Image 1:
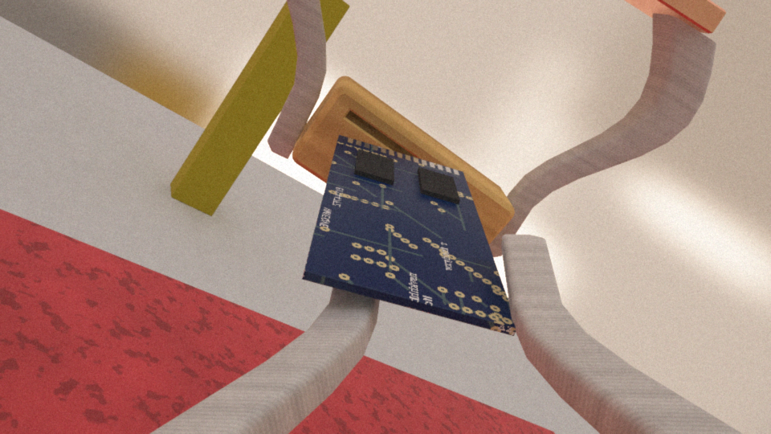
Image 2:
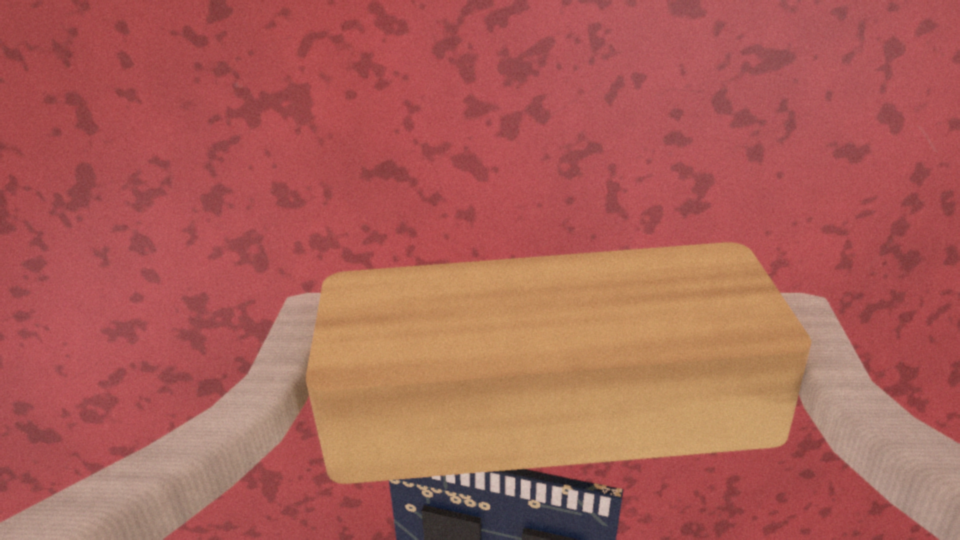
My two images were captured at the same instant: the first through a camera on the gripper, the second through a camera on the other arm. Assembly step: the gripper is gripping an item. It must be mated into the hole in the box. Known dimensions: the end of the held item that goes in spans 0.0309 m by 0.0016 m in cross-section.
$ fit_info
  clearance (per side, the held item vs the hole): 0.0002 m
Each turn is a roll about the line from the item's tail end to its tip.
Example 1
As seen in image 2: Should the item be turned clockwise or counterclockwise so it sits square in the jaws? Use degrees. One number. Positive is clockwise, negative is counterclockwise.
20
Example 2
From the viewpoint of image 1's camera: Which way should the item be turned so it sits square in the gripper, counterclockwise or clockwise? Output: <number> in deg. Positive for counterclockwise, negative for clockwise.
20
